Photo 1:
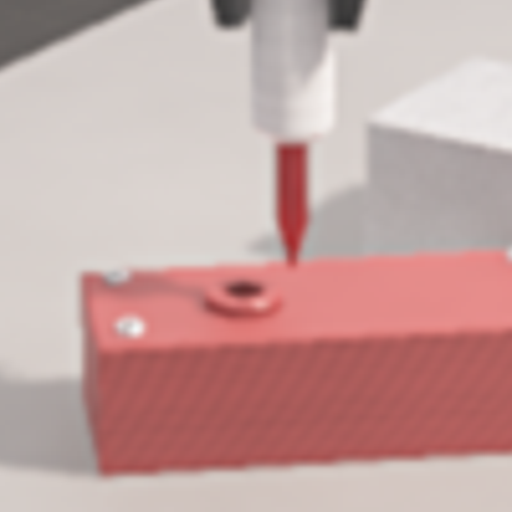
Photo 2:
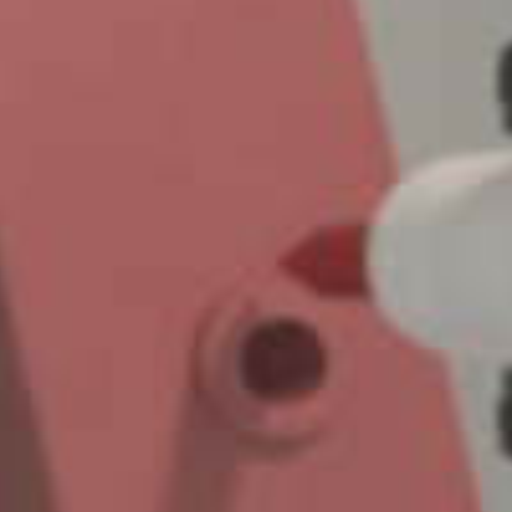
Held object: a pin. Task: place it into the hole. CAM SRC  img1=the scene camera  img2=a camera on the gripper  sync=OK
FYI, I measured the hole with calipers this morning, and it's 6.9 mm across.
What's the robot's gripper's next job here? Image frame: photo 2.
Shift the pin 7.5 mm toward the bottom of the picture and 2.0 mm away from the viewer. Then push it straight in.

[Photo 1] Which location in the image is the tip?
[292, 269]

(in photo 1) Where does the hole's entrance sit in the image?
[244, 290]

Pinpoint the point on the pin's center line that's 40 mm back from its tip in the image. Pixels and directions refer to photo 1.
[291, 28]

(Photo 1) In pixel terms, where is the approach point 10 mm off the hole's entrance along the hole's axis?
[243, 231]

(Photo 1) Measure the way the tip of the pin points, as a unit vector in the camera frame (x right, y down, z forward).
[0.01, 0.93, 0.36]

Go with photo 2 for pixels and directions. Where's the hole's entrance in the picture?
[283, 361]

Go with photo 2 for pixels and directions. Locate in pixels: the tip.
[279, 263]

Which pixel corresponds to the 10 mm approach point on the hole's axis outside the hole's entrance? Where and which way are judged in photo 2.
[350, 365]

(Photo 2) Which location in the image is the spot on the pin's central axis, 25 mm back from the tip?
[470, 256]

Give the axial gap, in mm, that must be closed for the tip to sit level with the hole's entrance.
3.2 mm

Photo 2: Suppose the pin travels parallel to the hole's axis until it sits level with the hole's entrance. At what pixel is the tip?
[259, 264]

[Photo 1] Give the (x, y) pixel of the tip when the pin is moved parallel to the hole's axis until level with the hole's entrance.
[292, 288]

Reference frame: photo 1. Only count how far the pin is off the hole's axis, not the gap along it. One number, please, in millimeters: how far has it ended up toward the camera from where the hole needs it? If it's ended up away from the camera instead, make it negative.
-1.1 mm

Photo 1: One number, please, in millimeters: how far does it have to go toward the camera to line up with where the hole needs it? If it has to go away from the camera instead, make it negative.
+1.1 mm

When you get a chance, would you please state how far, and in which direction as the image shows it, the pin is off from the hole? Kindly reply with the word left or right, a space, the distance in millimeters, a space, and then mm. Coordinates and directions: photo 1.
right 7.7 mm
